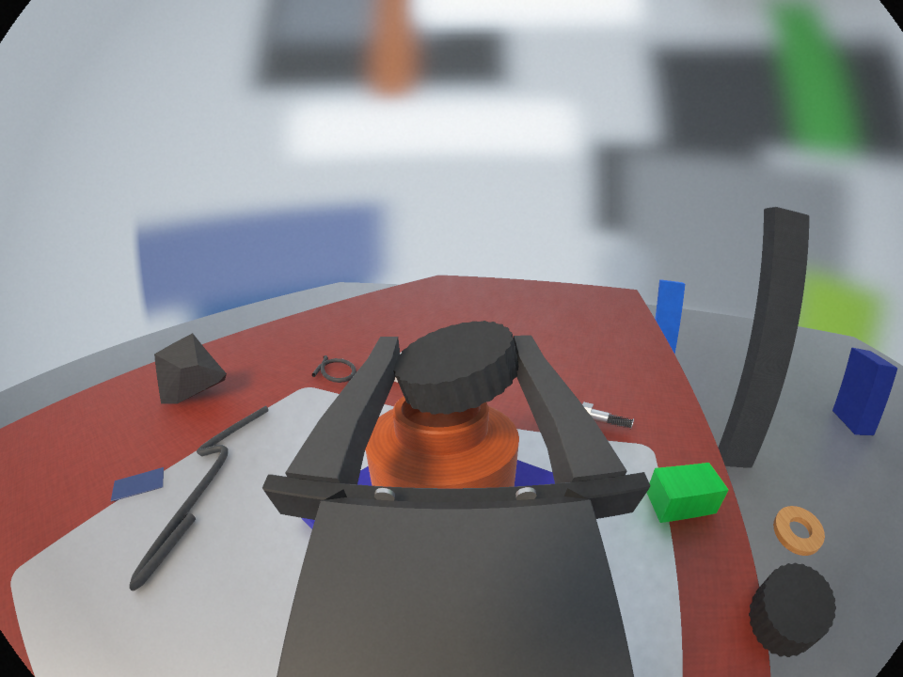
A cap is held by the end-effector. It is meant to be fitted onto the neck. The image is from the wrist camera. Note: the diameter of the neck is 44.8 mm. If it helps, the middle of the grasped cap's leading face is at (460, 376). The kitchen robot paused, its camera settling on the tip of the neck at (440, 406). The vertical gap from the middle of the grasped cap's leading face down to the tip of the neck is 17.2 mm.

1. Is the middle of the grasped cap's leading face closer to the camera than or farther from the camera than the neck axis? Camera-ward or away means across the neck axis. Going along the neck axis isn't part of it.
closer
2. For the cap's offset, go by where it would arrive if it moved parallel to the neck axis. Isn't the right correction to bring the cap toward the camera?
No
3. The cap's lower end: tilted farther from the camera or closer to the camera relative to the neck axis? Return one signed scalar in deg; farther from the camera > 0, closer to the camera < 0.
7
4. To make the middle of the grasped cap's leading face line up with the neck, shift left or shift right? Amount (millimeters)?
9 mm left
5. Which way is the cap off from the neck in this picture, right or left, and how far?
Right, 9 mm
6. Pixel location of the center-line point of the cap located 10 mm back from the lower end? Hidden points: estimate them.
(454, 356)
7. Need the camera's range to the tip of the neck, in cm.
15.8 cm
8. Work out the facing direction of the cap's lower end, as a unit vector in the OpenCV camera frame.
[0.27, 0.88, 0.39]
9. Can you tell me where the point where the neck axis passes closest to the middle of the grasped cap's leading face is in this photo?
(439, 372)
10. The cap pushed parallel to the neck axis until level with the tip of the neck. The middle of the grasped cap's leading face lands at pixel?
(460, 410)
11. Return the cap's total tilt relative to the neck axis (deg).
17
